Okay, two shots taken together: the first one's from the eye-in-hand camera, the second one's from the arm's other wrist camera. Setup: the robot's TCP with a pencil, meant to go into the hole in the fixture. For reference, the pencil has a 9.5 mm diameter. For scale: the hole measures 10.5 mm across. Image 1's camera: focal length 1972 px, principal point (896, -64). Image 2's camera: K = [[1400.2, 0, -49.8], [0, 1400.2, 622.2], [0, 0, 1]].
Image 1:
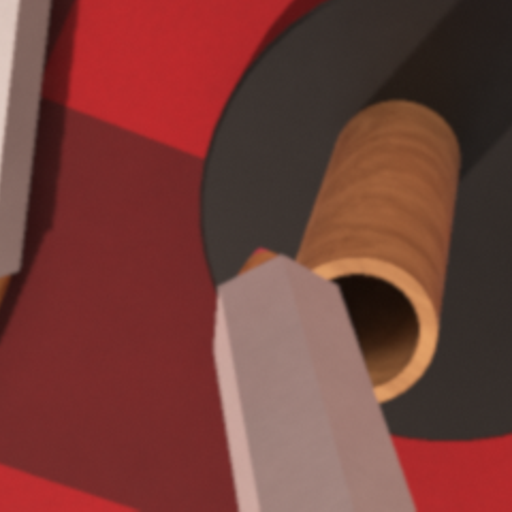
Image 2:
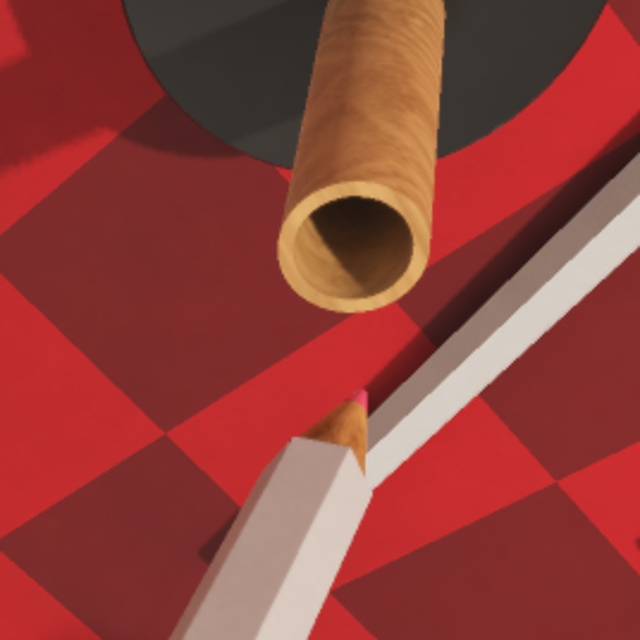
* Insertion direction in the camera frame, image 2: [0.26, -0.70, 0.66]
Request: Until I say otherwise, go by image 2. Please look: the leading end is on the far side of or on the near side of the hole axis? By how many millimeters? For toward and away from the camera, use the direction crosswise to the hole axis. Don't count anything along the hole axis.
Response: Far side, 11.2 mm
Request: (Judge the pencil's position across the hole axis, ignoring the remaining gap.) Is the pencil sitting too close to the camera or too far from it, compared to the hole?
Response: Too far
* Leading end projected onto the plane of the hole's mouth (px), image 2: (365, 355)
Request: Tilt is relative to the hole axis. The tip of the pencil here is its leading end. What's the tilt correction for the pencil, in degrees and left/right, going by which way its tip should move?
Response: 11° left
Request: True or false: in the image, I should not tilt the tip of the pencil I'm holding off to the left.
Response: False
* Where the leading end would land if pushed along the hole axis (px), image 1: (270, 228)
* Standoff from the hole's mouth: 6.2 mm
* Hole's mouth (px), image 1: (356, 332)
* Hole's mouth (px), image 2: (352, 249)
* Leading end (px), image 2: (361, 393)
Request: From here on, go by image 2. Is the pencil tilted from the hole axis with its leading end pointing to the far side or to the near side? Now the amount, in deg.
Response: Far side, 4°
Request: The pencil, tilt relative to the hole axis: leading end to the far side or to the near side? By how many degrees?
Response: Far side, 4°
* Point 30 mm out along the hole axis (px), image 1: (317, 497)
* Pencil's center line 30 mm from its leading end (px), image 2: (262, 590)
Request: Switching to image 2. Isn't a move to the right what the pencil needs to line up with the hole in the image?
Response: No
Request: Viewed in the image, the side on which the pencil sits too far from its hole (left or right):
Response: Right
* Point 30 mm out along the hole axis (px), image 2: (324, 457)
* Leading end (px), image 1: (260, 254)
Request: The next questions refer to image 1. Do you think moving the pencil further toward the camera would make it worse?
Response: Yes
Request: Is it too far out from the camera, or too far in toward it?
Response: Too far in toward the camera, 6.9 mm.
